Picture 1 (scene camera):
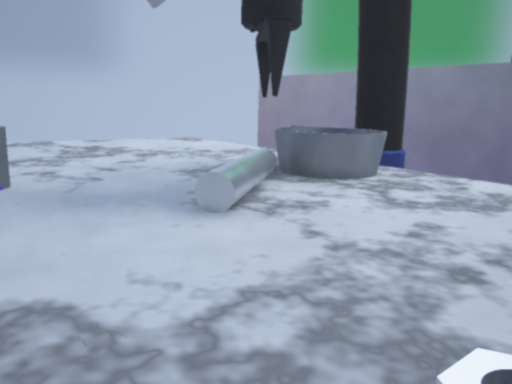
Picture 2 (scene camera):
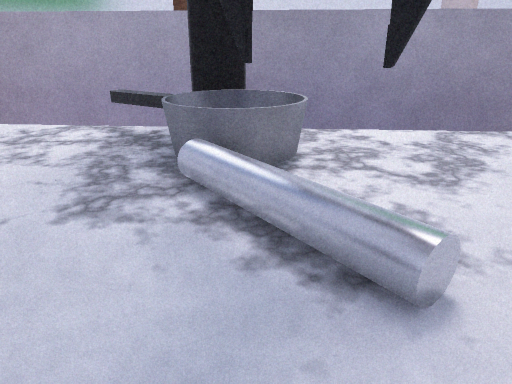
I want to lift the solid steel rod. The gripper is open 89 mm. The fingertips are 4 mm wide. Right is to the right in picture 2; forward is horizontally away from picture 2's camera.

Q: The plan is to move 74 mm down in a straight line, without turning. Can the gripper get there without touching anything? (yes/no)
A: no
